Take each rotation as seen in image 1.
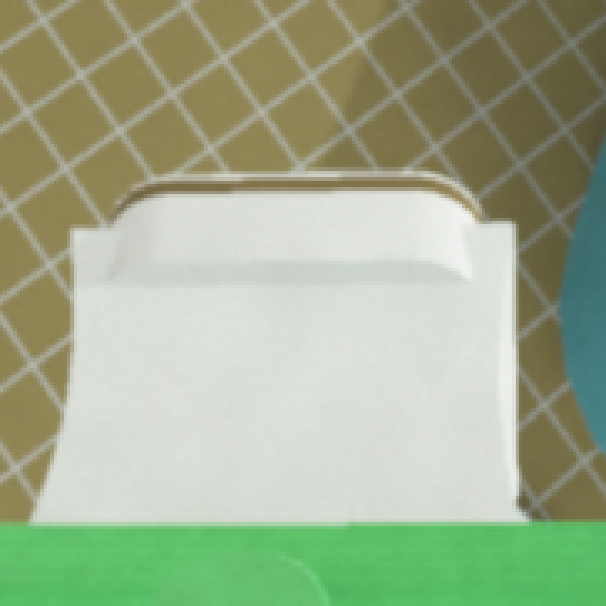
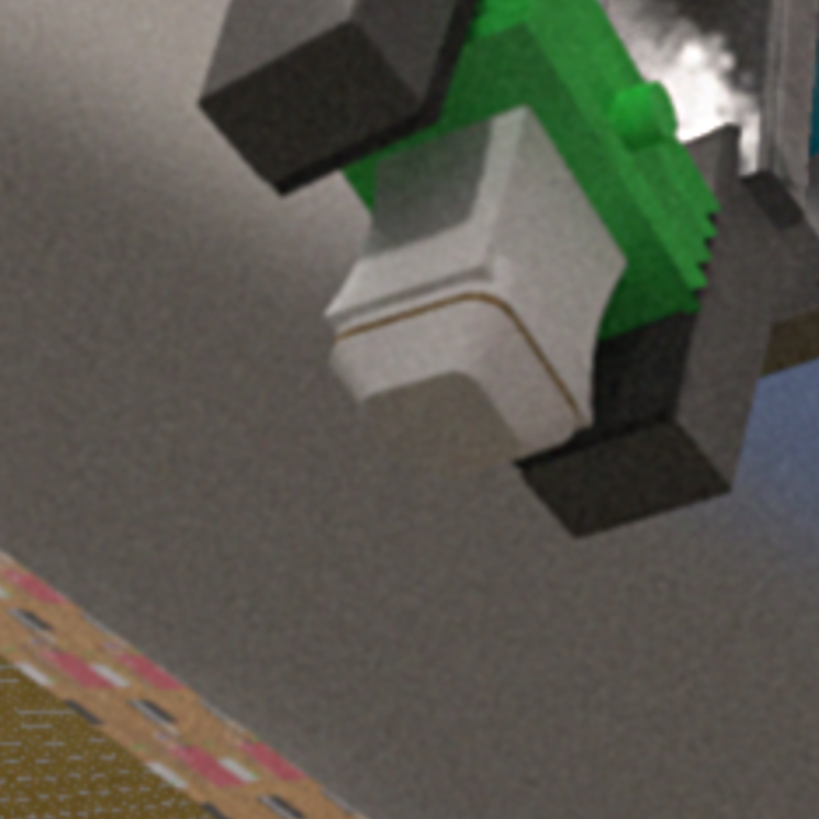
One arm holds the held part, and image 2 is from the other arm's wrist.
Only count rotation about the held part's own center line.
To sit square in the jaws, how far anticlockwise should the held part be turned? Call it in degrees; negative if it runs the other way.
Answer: -5
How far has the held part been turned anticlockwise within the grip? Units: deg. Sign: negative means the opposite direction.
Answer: 5
